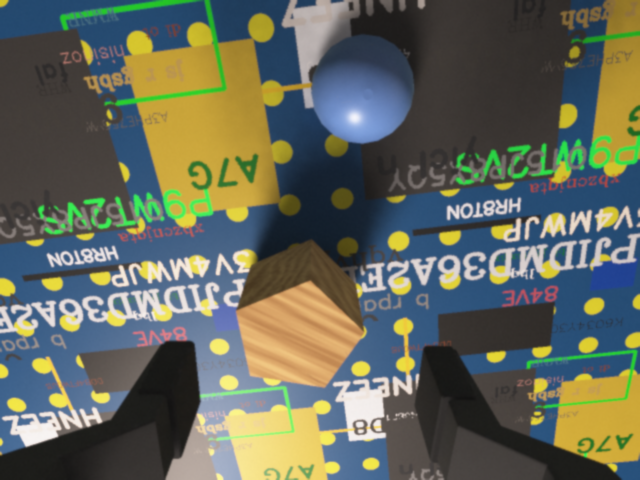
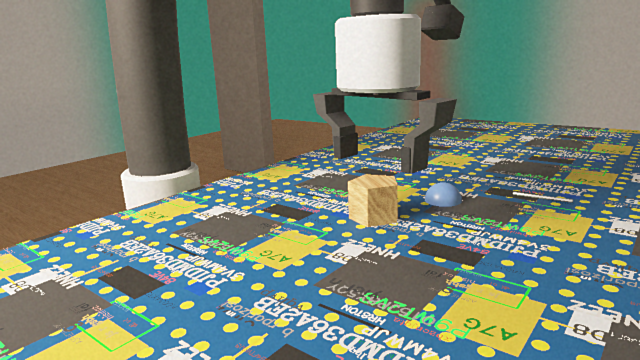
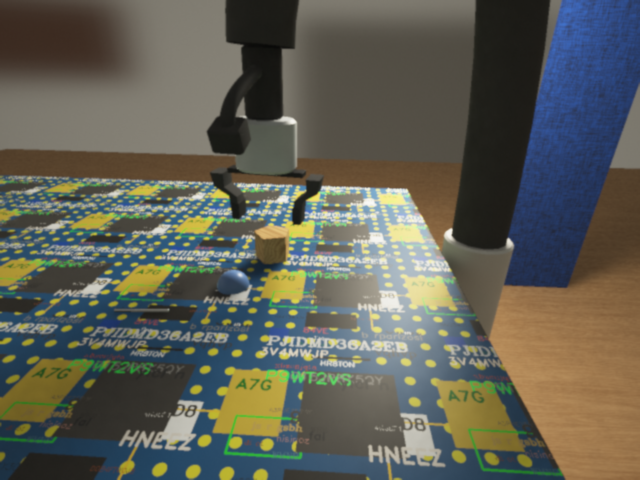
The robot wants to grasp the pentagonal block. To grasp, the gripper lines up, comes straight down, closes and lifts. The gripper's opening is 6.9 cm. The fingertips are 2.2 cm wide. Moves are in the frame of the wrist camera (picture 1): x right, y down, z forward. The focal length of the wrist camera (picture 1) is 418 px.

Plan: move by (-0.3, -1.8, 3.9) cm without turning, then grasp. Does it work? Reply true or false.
true

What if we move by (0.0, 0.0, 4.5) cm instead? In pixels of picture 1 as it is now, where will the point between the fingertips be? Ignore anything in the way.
(311, 340)

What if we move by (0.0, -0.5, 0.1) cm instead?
(308, 358)

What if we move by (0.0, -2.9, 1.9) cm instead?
(310, 277)

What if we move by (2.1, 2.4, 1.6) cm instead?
(368, 429)

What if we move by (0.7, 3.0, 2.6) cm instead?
(329, 431)

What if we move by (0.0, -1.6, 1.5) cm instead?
(309, 315)

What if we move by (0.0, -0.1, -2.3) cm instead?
(306, 397)

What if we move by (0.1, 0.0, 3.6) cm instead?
(314, 345)
